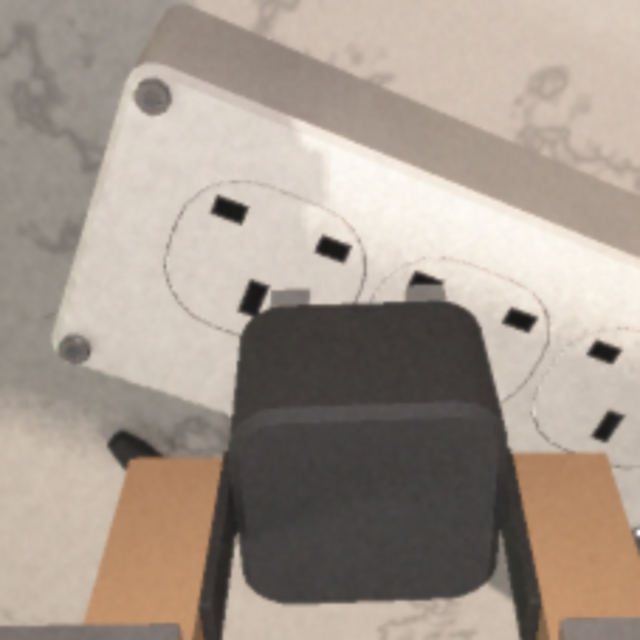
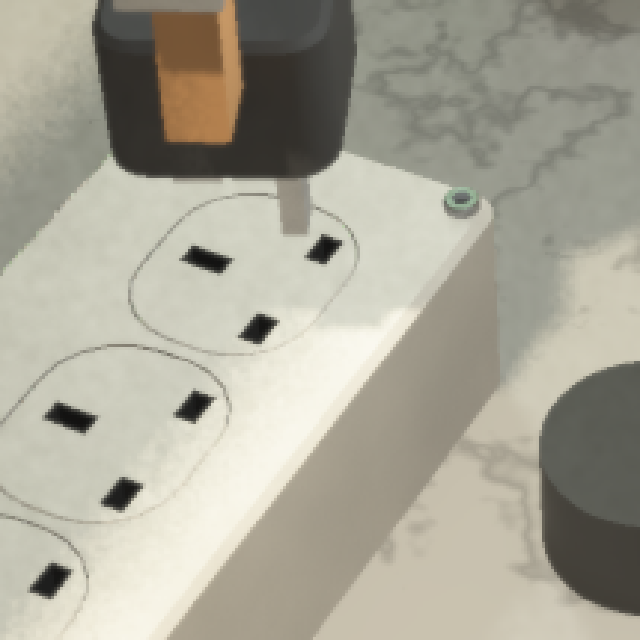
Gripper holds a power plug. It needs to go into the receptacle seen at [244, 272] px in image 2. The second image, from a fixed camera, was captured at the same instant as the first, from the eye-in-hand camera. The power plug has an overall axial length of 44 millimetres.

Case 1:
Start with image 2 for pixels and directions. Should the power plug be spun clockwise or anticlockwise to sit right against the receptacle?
clockwise
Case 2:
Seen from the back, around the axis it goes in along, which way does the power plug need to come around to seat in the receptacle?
Clockwise
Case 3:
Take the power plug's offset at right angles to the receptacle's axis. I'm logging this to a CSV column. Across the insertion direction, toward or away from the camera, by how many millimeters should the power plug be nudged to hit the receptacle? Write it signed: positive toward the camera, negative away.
-20
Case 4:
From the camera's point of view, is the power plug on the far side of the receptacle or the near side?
The near side
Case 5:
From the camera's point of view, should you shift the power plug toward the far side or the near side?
The far side
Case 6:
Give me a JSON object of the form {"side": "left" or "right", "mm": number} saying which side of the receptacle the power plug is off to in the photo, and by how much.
{"side": "right", "mm": 2}
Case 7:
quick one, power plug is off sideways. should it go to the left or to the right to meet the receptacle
to the left
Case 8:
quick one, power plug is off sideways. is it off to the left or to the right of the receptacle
to the right
